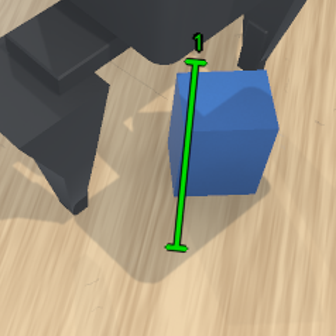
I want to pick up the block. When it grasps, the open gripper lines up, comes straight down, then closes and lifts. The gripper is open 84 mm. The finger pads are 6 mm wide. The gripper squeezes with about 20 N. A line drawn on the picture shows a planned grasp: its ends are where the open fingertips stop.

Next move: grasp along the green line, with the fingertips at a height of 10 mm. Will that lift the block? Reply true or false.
true
